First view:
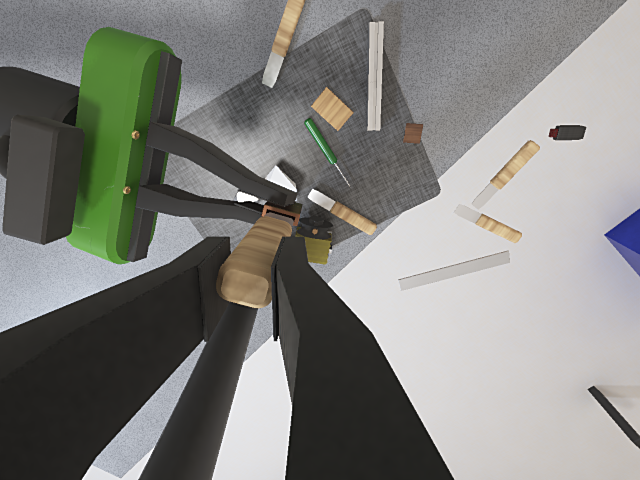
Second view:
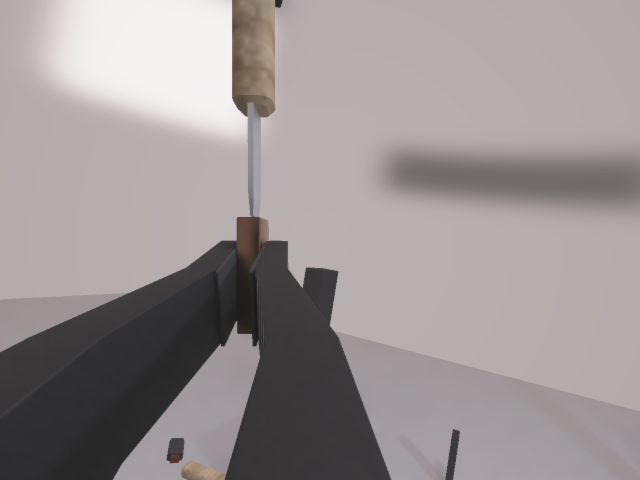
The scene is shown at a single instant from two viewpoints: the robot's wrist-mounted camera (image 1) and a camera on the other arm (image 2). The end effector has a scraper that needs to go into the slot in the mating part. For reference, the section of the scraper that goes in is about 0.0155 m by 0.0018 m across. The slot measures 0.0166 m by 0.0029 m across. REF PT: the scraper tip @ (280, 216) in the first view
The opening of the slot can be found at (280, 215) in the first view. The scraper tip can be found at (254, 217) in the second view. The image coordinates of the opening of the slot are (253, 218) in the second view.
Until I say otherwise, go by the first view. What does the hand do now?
It's lined up and straight, so slide it straight in.
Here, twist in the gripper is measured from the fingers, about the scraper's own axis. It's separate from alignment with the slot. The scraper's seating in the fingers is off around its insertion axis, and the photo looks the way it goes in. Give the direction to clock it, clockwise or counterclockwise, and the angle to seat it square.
counterclockwise, 16°
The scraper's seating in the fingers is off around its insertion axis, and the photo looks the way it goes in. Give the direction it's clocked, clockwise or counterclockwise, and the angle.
clockwise, 16°
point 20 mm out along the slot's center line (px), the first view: (276, 223)
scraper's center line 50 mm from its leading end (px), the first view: (269, 239)
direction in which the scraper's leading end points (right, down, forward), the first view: [-0.01, -0.26, 0.97]
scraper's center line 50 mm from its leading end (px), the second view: (254, 65)
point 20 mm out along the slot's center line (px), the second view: (253, 158)
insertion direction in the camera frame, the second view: [0.00, 1.00, 0.01]
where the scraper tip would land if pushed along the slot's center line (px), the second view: (254, 218)
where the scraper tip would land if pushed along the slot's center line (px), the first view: (281, 216)
